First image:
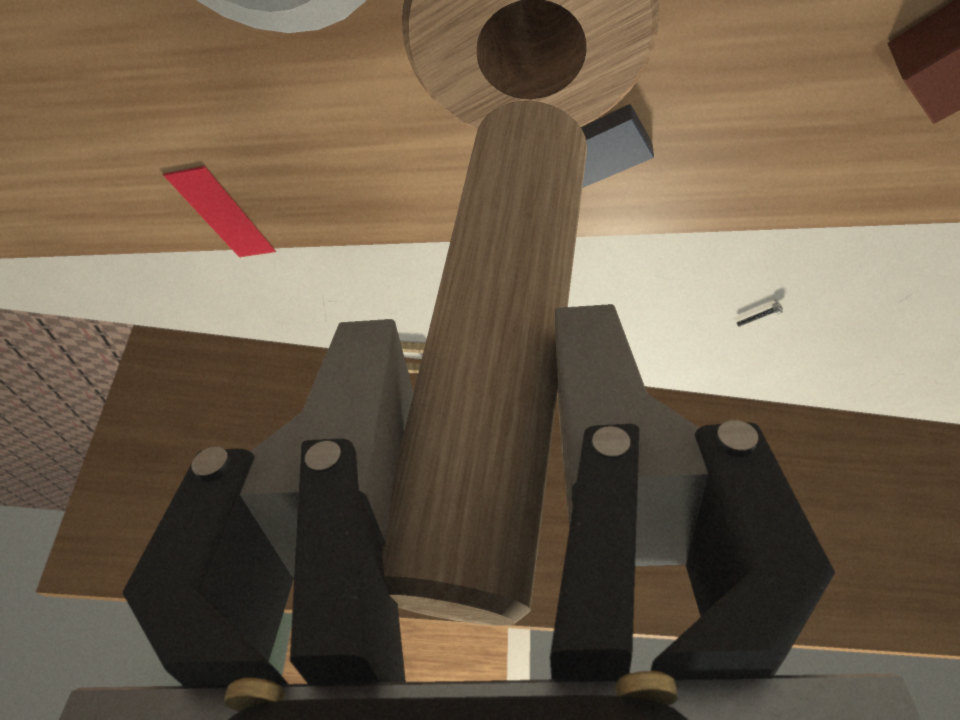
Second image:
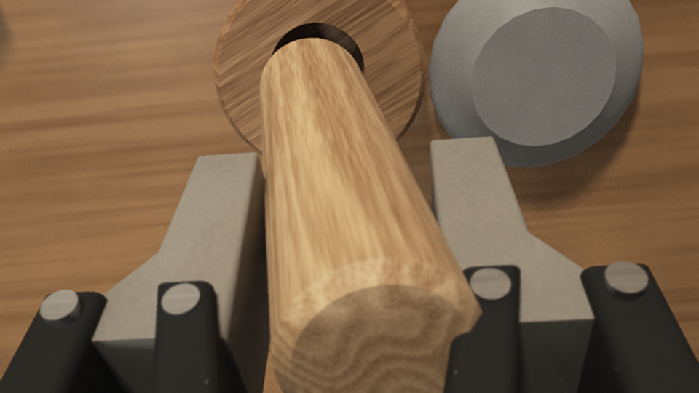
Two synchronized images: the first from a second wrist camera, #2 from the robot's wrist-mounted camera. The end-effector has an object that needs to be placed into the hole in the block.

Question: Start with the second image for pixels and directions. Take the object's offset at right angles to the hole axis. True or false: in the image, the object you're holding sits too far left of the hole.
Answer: True

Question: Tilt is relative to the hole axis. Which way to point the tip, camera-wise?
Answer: Toward the camera.

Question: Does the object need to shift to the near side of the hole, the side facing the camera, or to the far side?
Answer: far

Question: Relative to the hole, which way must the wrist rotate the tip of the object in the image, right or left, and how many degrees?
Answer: Right, 7 degrees

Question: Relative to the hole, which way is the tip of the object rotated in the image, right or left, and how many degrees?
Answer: Left, 7 degrees

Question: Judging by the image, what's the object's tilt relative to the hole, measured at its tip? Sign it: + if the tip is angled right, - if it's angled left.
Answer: -7°
